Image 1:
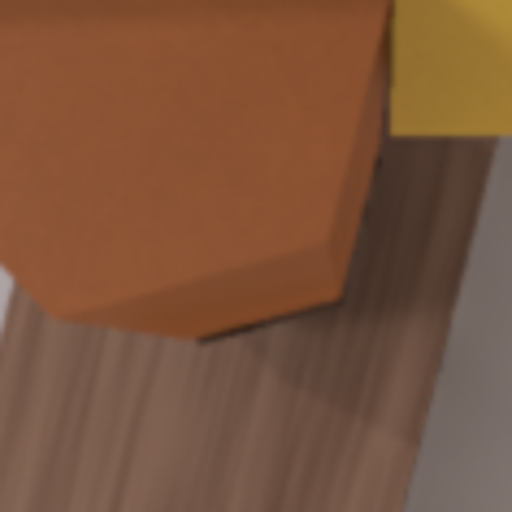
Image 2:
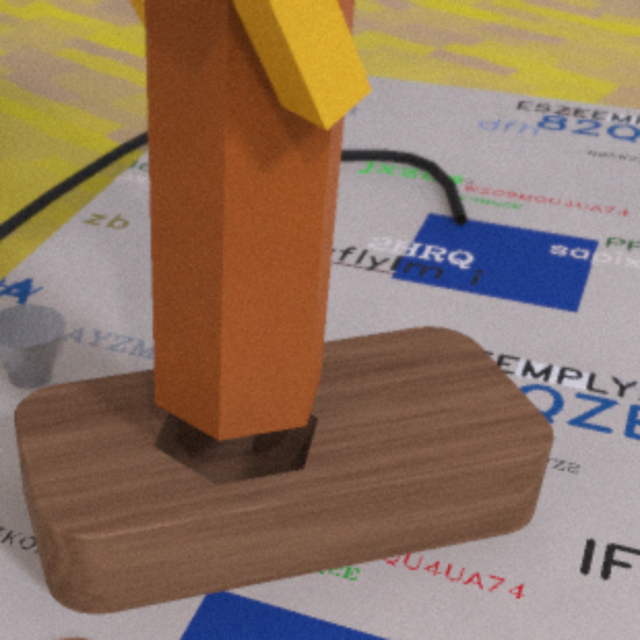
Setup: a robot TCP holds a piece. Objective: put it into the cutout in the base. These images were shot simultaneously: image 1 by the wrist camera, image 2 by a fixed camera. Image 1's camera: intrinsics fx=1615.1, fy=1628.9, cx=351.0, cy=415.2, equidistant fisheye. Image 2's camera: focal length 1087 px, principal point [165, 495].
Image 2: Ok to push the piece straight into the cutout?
Yes. It's lined up and straight, so slide it straight in.
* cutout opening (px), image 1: [237, 198]
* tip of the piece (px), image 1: [229, 189]
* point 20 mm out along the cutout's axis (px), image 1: [225, 179]
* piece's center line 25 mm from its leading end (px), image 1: [210, 163]
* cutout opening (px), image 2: [237, 432]
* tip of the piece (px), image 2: [239, 390]
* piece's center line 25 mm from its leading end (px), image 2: [242, 283]
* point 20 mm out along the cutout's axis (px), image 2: [239, 353]
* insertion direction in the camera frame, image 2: [0.02, 0.77, 0.64]
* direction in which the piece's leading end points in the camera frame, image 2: [0.02, 0.77, 0.64]
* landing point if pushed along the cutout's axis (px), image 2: [237, 432]
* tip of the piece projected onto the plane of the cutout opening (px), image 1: [236, 199]
